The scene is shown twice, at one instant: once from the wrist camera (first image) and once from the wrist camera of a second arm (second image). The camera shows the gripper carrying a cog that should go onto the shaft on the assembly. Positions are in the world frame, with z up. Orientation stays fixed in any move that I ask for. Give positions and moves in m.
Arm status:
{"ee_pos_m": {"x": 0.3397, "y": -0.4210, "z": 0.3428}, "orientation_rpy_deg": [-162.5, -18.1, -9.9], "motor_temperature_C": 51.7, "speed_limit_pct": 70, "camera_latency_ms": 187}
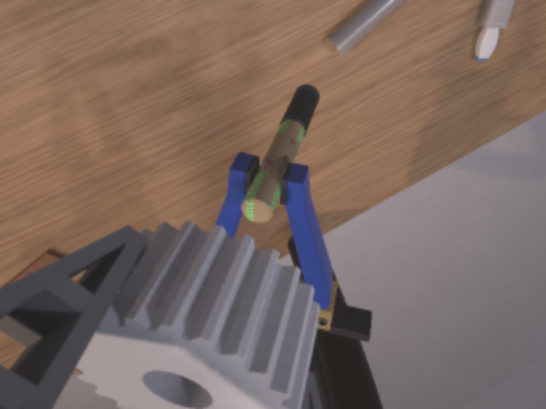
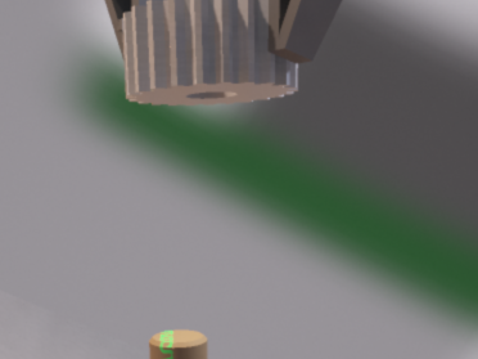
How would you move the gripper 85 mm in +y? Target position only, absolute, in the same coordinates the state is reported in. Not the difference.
{"x": 0.3397, "y": -0.3360, "z": 0.3428}
